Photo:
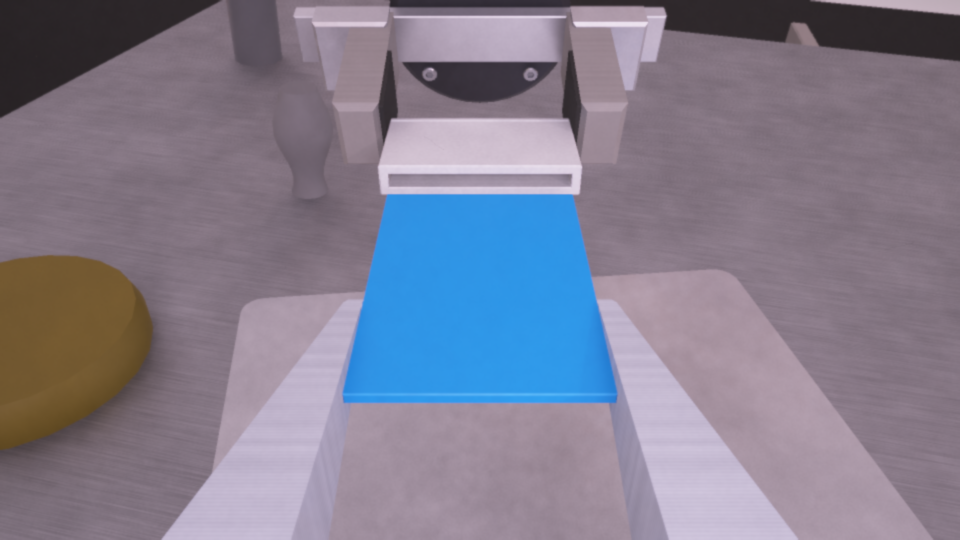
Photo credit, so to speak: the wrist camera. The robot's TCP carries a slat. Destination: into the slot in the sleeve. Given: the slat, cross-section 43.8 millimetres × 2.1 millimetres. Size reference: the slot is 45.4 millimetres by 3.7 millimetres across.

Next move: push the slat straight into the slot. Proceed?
Yes. It's lined up and straight, so push it straight in.
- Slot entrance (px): (480, 180)
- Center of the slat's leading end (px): (480, 197)
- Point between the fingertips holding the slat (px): (479, 307)
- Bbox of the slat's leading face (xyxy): [387, 193, 572, 201]
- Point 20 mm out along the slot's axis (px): (480, 223)
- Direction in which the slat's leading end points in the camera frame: [0.00, -0.58, 0.82]
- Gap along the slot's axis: 8.4 mm
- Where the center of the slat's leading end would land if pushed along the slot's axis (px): (480, 180)
